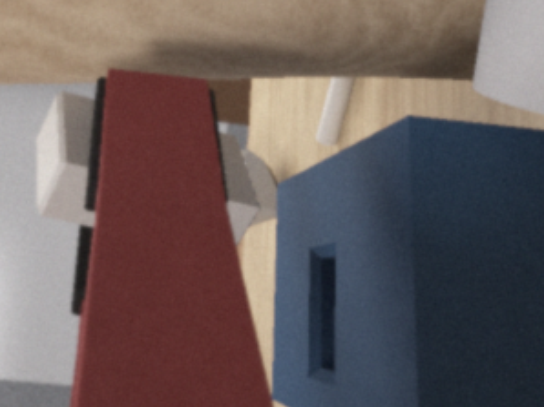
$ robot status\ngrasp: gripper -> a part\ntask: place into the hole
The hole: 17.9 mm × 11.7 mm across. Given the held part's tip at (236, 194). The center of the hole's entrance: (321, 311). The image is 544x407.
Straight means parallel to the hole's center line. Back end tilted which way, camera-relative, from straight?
Toward the camera.
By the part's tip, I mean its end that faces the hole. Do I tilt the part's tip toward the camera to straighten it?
Yes.
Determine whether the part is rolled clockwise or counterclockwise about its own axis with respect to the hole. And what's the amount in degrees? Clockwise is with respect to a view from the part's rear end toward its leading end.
Counterclockwise, 41.1 degrees
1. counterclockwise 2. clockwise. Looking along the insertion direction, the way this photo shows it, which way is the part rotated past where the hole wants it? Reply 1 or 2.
1
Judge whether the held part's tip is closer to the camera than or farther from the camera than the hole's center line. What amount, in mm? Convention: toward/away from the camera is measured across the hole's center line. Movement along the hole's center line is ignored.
Closer, 6.2 mm
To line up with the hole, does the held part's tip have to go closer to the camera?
No
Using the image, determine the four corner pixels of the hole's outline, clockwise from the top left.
(312, 257), (332, 254), (331, 373), (310, 367)
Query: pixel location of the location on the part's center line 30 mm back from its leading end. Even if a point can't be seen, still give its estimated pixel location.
(66, 154)
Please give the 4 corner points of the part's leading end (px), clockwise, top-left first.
(238, 143), (260, 208), (234, 249), (215, 182)
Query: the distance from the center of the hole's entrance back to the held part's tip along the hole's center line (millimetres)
16.6 mm
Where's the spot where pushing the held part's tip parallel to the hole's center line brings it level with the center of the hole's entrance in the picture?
(335, 204)
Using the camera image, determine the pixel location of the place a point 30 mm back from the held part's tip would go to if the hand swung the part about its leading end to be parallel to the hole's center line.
(55, 176)
